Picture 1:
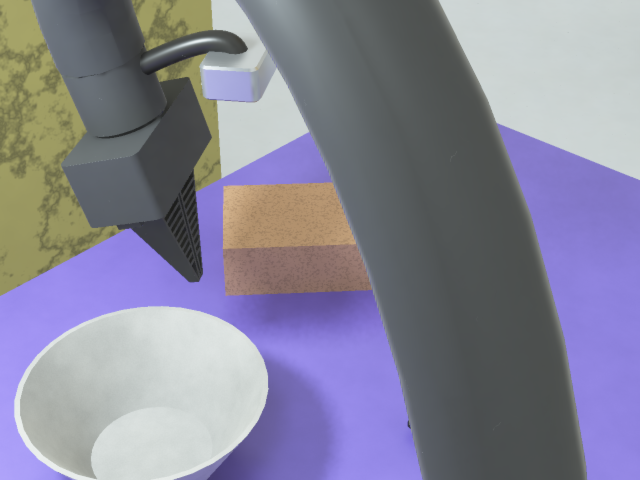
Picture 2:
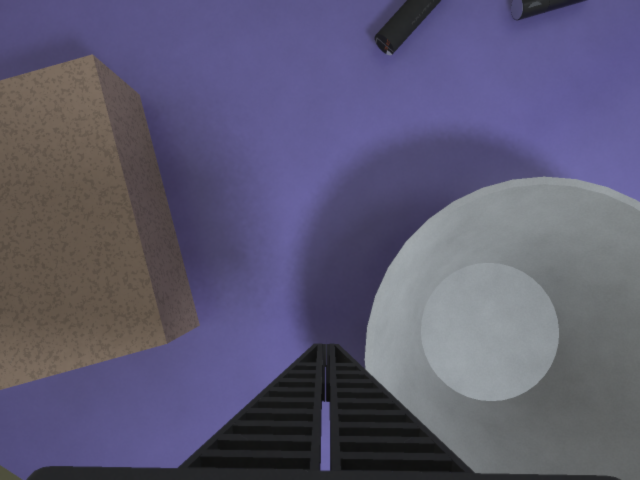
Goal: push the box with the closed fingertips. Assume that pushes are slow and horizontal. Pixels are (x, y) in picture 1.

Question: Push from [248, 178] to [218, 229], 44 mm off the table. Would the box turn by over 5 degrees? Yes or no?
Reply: Yes
